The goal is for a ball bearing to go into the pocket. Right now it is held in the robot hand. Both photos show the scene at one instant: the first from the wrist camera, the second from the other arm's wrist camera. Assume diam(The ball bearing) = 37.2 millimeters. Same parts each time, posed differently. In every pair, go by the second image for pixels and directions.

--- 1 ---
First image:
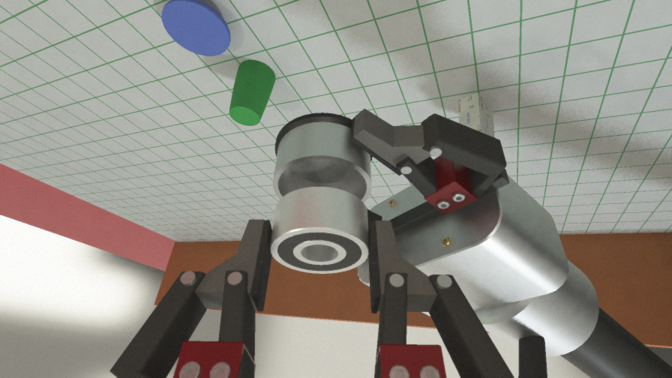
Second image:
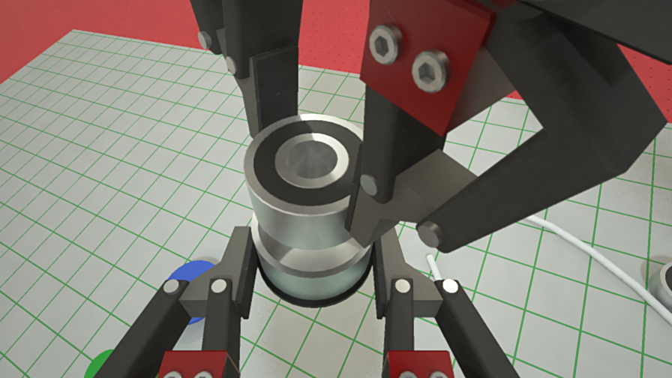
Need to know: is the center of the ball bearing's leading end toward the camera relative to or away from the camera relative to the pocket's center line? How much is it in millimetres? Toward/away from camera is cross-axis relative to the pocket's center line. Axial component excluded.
0.0 mm
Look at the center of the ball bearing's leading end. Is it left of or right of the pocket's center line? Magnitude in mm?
Right, 0.3 mm
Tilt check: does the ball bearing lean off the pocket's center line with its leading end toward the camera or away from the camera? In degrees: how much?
0°
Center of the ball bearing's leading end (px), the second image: [313, 196]

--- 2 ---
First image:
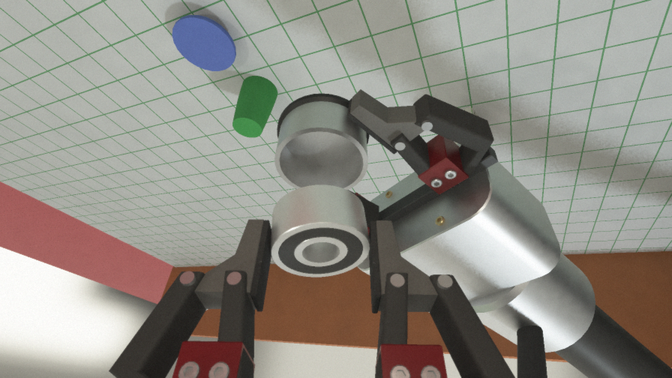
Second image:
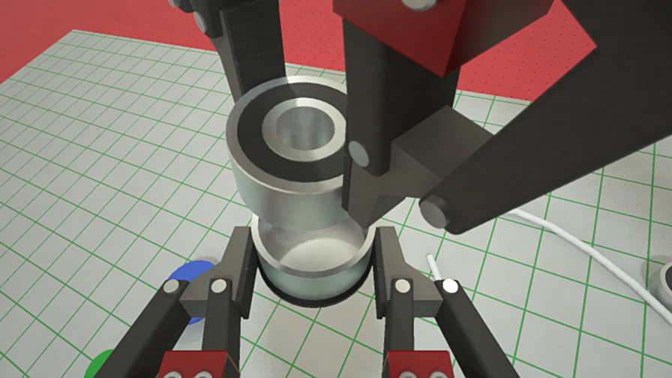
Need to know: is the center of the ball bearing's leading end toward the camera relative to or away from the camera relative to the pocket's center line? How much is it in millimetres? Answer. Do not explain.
Toward, 1.4 mm
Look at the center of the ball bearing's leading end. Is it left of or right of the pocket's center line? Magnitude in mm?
Left, 1.9 mm
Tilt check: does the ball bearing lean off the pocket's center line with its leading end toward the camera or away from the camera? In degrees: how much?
Away, 4°
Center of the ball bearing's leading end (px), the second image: [304, 170]

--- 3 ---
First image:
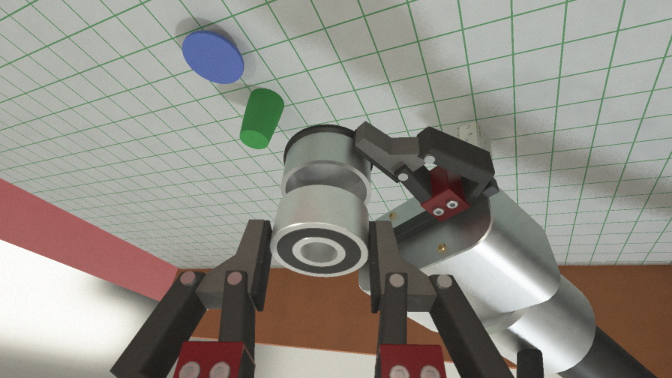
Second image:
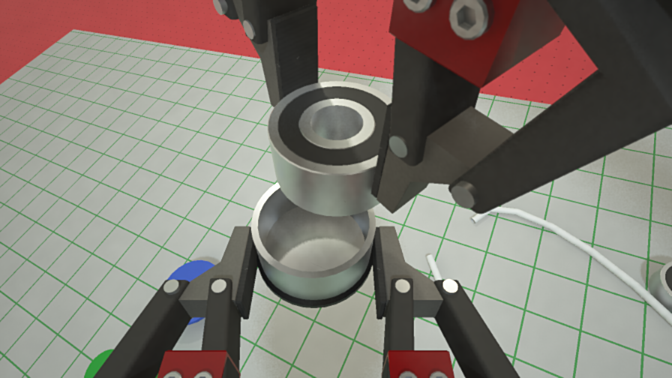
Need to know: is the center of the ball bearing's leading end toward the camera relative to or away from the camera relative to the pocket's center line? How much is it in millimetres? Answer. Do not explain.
Away, 6.0 mm
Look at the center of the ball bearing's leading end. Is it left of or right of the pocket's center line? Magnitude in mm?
Right, 7.5 mm
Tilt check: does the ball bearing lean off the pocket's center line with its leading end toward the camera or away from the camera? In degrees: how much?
Toward, 1°
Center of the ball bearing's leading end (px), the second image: [336, 165]
